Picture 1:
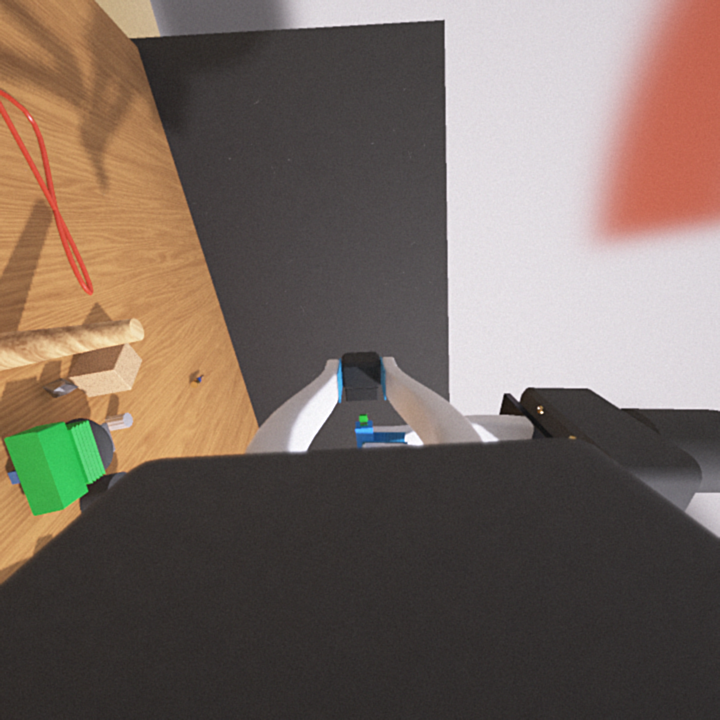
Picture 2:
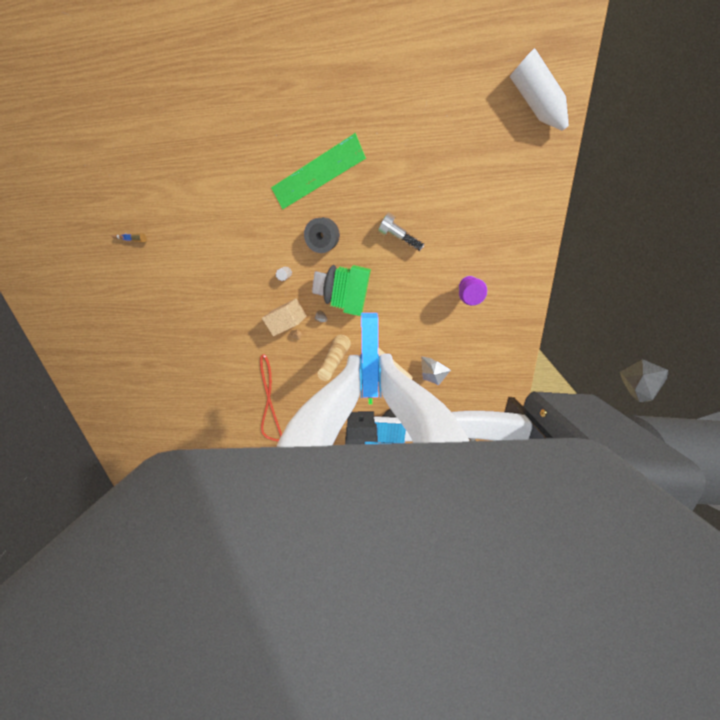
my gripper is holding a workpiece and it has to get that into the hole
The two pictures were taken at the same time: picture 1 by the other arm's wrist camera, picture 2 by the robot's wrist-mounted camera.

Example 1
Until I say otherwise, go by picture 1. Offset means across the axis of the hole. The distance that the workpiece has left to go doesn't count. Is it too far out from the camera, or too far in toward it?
Too far in toward the camera, 6 mm.

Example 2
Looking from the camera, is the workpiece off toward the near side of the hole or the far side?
Near side
